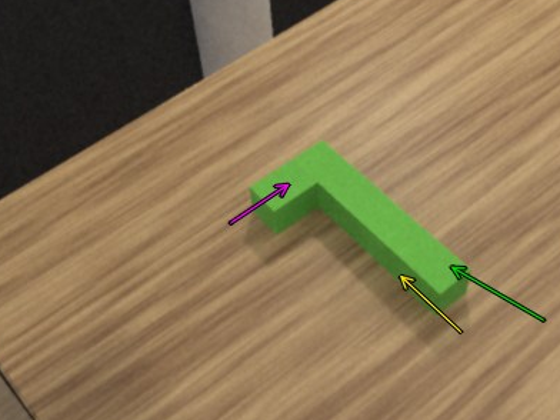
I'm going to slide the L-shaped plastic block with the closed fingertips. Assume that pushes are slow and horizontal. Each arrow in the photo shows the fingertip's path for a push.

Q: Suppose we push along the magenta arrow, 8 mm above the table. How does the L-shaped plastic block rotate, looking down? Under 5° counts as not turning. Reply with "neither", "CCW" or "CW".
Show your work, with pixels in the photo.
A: The push goes from (230, 222) to (287, 184).
In the photo, it goes mostly right.
The center of mass is at (357, 218).
The push's line passes above the center of mass.
Pushing right, above the center of mass, turns it clockwise.
Answer: CW
